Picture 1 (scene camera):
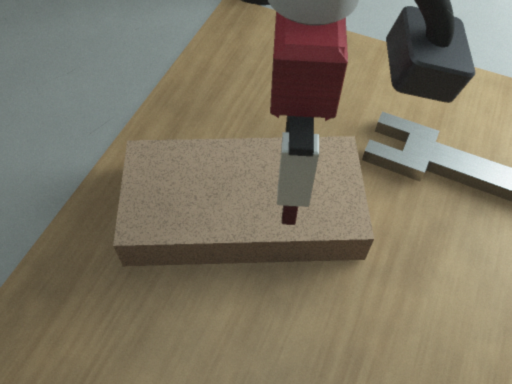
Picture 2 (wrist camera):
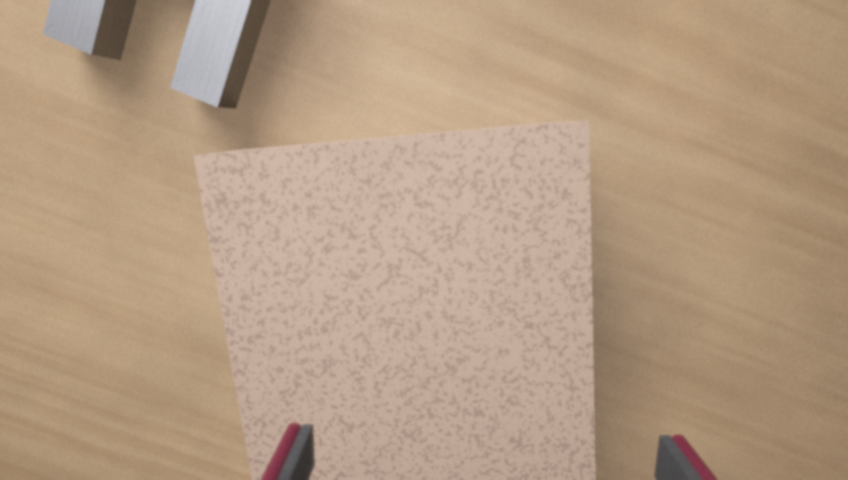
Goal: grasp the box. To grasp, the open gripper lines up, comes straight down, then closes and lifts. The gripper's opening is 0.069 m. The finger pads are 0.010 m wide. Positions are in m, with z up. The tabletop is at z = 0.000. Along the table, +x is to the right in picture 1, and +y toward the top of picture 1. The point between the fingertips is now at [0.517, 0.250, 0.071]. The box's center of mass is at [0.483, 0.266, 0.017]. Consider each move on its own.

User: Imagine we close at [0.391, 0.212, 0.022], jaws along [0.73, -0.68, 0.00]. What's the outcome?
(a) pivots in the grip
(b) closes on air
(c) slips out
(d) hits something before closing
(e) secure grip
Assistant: c

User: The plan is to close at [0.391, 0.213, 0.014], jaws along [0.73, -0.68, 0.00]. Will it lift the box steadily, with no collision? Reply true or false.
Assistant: false

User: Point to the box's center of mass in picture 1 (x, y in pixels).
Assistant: [243, 198]

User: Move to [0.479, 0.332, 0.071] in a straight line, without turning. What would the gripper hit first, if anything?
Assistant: Nothing
